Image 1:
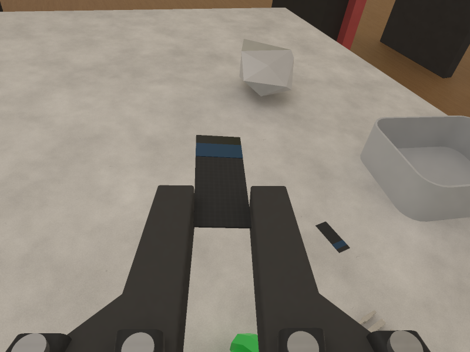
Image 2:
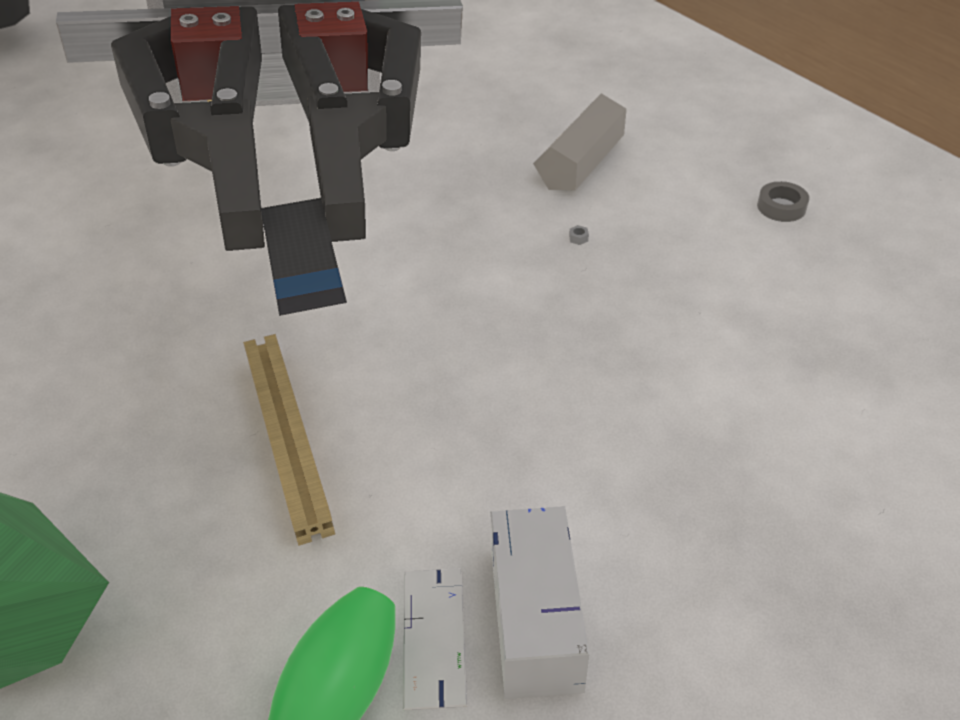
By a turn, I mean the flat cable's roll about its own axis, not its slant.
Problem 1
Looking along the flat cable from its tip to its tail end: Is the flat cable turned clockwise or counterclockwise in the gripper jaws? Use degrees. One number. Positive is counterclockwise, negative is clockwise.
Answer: 5
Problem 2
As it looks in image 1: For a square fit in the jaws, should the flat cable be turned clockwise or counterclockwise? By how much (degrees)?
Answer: Counterclockwise, 5°
